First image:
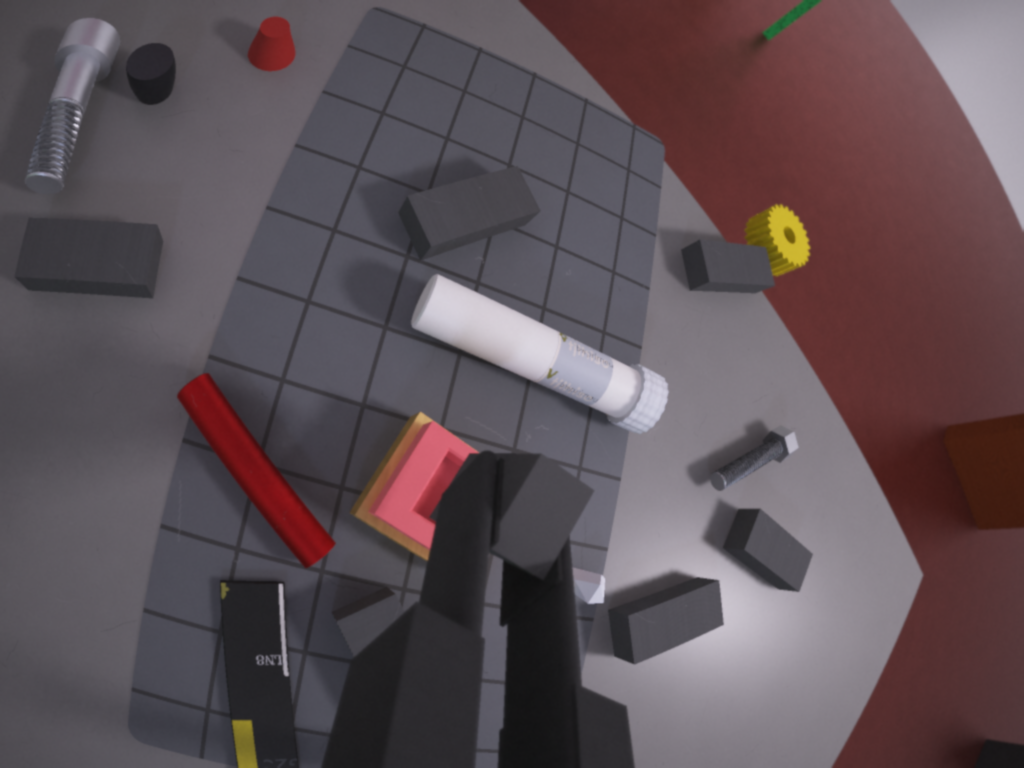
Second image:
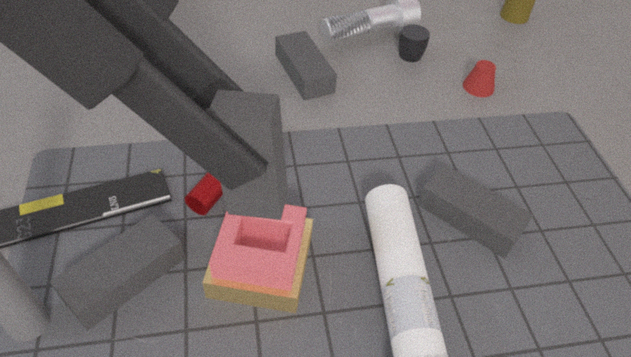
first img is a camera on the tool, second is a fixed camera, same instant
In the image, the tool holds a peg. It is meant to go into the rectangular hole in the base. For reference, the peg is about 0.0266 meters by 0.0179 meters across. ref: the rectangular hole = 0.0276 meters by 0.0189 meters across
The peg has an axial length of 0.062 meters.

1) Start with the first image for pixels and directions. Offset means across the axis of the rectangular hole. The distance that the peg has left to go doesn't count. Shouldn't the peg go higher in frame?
Yes
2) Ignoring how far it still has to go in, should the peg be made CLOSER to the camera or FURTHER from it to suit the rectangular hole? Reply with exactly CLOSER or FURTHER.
FURTHER
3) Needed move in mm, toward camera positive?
-1 mm
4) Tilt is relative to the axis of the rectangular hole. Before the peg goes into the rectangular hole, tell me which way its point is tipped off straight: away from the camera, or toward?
Away
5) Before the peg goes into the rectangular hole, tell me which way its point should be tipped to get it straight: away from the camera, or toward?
Toward
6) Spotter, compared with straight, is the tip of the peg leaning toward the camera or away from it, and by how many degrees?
Away from the camera, 3°
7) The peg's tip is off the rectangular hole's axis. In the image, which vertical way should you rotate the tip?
Down
